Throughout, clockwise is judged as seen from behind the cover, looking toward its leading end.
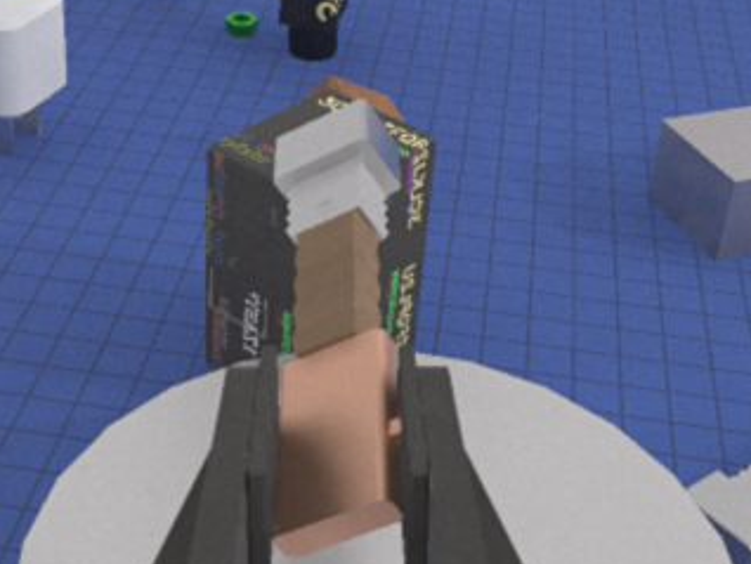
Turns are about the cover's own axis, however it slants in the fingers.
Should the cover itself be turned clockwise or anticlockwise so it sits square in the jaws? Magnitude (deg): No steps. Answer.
Clockwise, 31°
